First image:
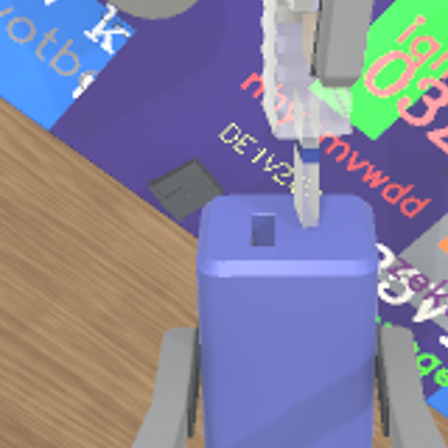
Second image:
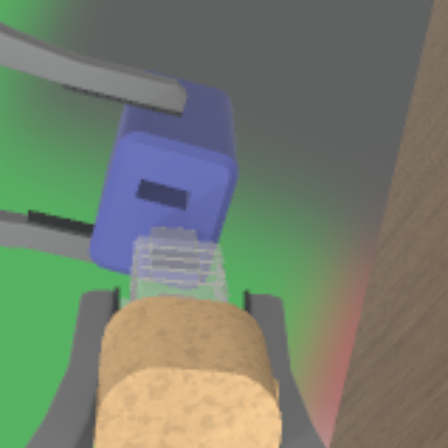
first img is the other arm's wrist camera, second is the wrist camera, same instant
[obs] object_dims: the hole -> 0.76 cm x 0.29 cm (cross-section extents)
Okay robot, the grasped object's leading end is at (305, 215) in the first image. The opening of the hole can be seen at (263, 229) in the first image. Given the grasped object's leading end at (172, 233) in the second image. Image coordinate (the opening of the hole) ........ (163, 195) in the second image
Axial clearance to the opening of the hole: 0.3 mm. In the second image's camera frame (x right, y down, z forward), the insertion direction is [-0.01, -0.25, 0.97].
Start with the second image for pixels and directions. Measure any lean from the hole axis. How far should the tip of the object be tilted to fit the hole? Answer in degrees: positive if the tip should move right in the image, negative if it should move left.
+3°

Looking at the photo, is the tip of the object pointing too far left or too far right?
It's pointing too far left.

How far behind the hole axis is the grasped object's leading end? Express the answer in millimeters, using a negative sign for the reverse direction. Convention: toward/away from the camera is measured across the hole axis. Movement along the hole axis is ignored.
5.9

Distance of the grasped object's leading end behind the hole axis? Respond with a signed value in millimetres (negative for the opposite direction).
5.9

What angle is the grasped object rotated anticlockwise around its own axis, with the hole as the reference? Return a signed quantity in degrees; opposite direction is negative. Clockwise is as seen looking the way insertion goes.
9

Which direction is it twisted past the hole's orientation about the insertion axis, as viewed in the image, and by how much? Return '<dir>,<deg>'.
counterclockwise,9

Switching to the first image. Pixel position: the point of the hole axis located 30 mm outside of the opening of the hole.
(259, 8)

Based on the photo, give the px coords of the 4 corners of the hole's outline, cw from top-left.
(252, 214), (275, 214), (274, 245), (250, 246)

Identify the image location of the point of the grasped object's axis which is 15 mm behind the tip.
(306, 108)

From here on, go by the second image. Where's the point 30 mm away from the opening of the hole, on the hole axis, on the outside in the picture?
(157, 274)

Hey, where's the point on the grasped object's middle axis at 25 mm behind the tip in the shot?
(177, 306)

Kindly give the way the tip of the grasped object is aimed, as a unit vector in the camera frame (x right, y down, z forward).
[-0.05, -0.27, 0.96]

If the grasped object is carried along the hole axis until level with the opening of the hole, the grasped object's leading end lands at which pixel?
(172, 233)

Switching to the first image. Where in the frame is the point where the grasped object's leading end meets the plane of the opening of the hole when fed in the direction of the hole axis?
(305, 217)
